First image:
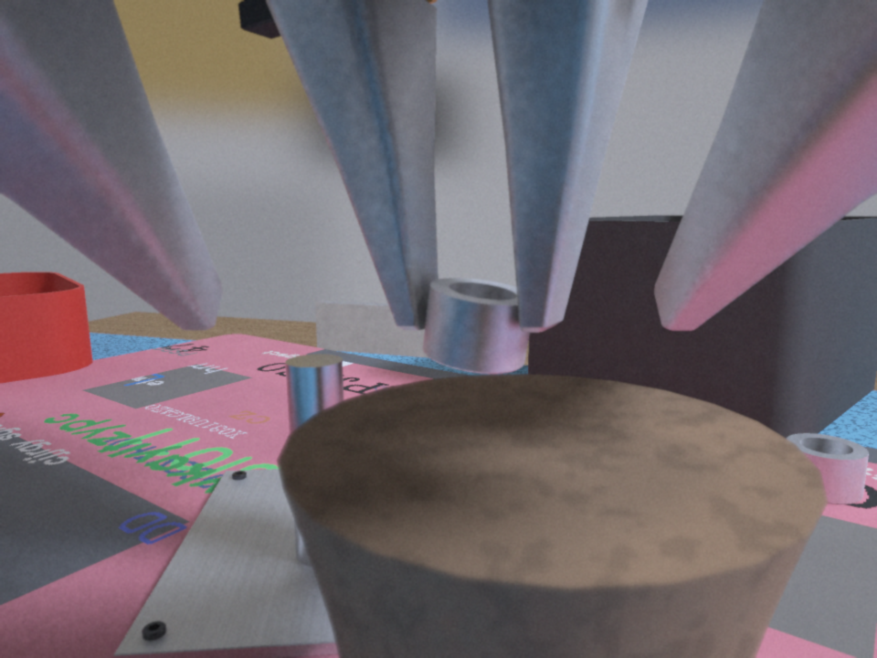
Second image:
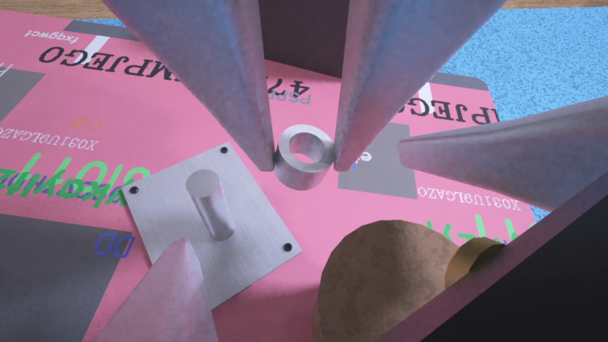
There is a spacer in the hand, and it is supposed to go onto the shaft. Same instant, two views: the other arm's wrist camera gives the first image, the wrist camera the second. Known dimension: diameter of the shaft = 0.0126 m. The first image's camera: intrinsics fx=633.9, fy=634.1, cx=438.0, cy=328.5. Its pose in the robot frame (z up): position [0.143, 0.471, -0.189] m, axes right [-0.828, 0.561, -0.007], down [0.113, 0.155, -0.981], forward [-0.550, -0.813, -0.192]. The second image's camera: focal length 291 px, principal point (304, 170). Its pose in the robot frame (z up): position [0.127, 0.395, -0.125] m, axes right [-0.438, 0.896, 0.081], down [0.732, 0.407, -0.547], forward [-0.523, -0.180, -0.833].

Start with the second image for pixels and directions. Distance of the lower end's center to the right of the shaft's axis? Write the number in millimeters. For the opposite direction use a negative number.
37.1

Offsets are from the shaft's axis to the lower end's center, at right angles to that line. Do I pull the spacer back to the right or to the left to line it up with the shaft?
left

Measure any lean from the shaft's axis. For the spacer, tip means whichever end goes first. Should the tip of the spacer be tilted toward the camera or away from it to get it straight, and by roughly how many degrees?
Toward the camera, 3°

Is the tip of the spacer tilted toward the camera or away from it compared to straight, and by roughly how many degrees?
Away from the camera, 3°

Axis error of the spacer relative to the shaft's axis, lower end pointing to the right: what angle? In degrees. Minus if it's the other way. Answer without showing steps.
-9

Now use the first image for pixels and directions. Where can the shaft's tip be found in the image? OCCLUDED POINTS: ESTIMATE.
(314, 360)

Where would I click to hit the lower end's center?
(473, 355)

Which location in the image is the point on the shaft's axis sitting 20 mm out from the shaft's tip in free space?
(310, 271)

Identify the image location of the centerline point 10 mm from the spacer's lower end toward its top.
(480, 307)

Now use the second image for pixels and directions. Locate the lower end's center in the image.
(298, 167)

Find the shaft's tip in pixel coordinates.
(202, 182)

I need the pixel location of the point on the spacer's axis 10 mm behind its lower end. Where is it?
(305, 152)

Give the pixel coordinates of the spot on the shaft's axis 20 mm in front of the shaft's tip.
(190, 151)

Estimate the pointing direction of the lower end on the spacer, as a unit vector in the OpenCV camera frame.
[-0.24, 0.52, 0.82]

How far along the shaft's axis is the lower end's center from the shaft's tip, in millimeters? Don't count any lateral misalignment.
4.0 mm

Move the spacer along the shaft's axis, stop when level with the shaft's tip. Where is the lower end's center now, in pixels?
(298, 172)

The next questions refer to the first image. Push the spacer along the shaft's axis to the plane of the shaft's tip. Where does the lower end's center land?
(473, 374)

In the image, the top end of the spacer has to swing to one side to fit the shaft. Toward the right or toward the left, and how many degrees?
Toward the left, 7°

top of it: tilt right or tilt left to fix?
left
